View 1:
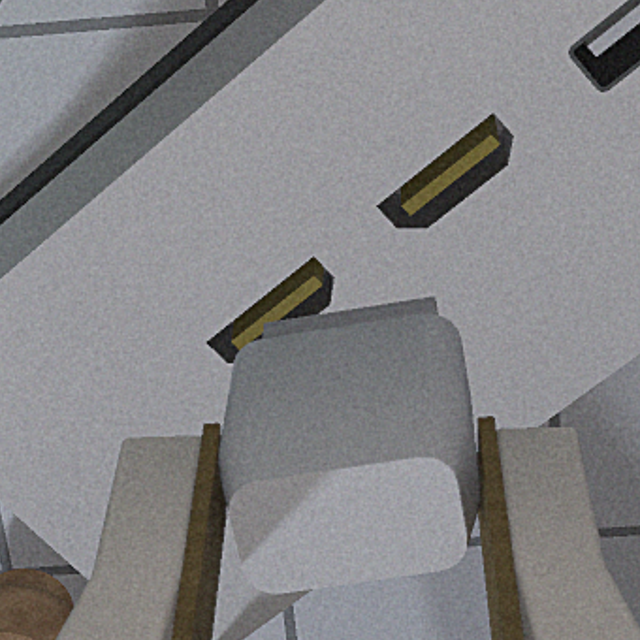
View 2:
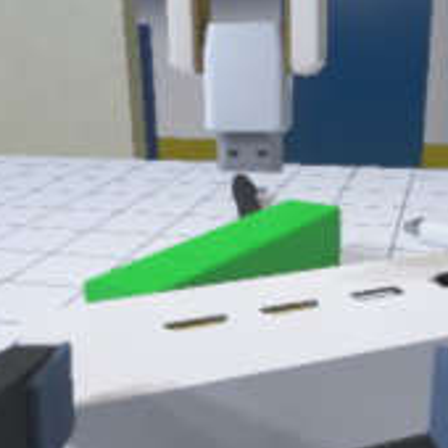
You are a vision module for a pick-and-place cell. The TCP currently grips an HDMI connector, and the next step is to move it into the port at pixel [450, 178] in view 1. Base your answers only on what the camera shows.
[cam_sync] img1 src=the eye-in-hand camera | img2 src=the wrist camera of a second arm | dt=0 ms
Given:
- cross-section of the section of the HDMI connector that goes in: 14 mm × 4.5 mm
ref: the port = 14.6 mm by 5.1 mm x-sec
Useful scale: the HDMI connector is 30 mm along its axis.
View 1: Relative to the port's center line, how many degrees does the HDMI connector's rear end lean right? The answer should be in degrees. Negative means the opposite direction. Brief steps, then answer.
Tip at (354, 333)
30 mm back along its center line: (348, 524)
If it were straight, that would be at (351, 533)
The difference has a component of 2.7 px left
At about 15.03 px/mm, that's 2.7 / 15.03 = 0.2 mm
Its rear end leans asin(0.2 / 30) = 0° that way
Answer: 0

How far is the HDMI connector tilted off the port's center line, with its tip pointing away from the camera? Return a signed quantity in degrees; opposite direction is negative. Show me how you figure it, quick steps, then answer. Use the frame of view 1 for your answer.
If it were straight, the HDMI connector would be seen about 26° from end-on
It's seen about 25° from end-on
Its rear end leans 26 - 25 = 1° towards the camera, so its tip points away from the camera
Answer: 1

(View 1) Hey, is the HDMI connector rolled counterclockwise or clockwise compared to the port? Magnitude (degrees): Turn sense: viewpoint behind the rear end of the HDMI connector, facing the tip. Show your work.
Across its tip, its midline runs from (269, 346) to (439, 319)
Matched to the port, that would run from (290, 383) to (420, 281)
So it's rolled about 31° clockwise
Answer: Clockwise, 31 degrees
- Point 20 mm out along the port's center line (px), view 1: (460, 264)
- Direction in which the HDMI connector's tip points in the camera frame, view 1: [0.02, -0.45, 0.89]
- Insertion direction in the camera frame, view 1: [0.01, -0.48, 0.88]
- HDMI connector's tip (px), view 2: (250, 171)
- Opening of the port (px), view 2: (291, 307)
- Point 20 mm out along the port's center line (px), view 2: (291, 223)
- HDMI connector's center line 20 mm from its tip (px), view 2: (248, 75)
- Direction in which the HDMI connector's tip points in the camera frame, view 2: [0.02, 0.94, 0.34]
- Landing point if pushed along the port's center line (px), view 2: (252, 304)
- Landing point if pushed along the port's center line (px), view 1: (355, 188)
